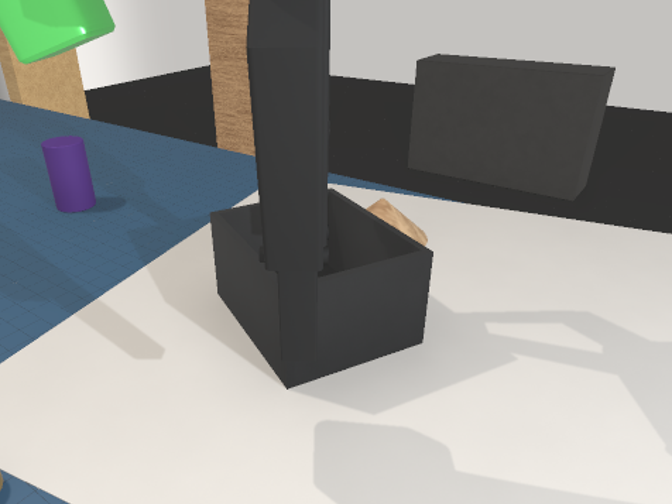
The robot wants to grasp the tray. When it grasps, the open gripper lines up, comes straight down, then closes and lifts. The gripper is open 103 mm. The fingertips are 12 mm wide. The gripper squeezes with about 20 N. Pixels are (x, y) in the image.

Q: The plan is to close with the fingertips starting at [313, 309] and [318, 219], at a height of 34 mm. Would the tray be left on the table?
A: Yes.
